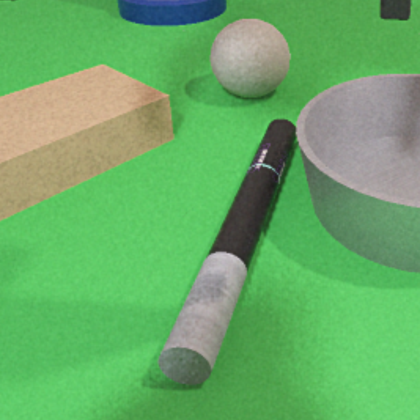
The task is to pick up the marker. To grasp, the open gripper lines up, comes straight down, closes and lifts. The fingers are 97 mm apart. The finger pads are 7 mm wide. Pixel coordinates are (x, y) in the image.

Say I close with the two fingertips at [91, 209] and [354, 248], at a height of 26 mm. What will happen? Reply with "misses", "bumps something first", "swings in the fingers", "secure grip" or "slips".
misses
